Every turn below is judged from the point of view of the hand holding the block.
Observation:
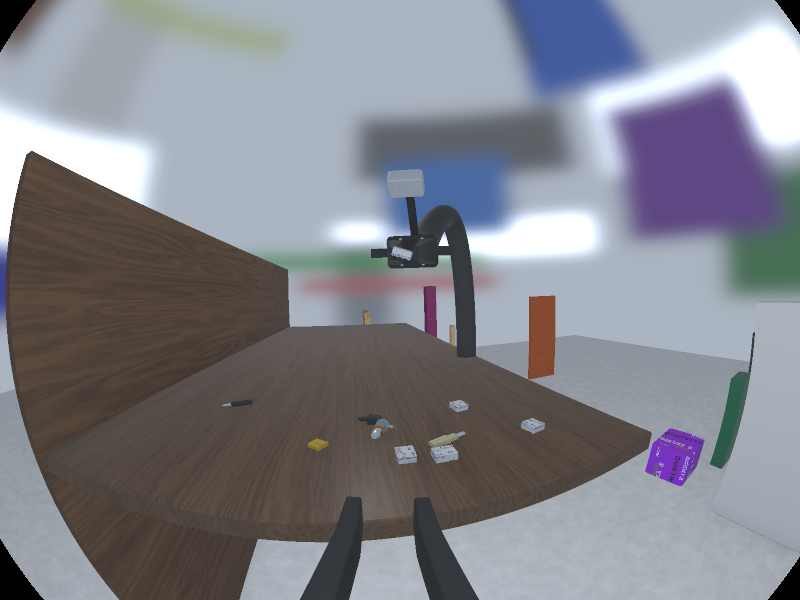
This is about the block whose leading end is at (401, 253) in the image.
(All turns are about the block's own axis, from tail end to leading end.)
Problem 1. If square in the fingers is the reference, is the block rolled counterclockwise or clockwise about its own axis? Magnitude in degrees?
counterclockwise, 20 deg
